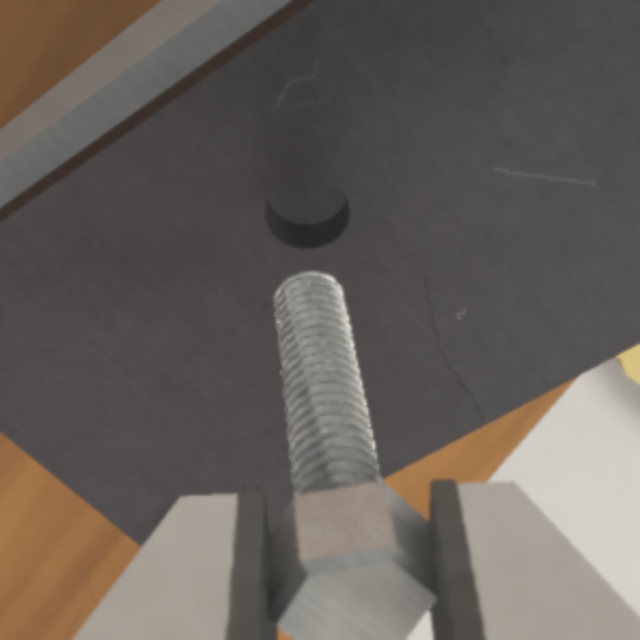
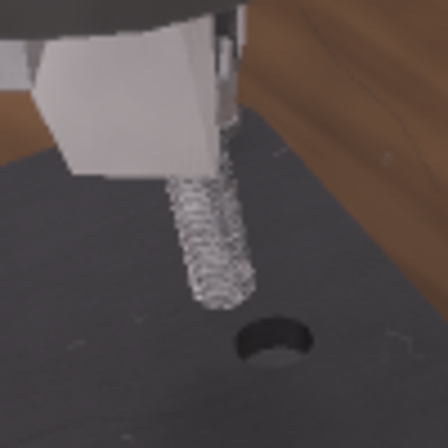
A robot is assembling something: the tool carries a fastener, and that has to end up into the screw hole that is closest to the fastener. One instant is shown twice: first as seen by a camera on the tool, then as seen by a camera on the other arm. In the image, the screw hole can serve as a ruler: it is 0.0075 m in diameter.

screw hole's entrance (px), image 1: (307, 213)
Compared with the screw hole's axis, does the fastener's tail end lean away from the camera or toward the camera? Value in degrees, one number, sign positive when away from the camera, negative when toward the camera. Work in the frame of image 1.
3
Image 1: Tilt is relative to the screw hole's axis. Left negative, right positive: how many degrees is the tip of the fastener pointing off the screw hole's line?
-6°
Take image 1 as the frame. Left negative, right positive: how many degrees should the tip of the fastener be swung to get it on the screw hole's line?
6°
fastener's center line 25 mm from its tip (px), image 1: (351, 573)
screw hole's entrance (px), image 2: (273, 342)
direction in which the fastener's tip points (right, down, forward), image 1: [-0.11, -0.49, 0.87]
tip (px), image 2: (224, 288)
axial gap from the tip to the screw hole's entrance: 6 mm
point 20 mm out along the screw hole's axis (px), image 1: (307, 373)
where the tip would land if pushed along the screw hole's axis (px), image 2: (230, 340)
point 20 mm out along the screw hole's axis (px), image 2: (255, 171)
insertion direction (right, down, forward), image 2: [0.05, 0.69, 0.72]
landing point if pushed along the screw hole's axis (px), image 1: (308, 252)
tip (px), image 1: (308, 297)
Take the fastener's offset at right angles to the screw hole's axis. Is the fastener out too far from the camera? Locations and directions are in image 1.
Yes
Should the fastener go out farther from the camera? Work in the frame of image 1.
No
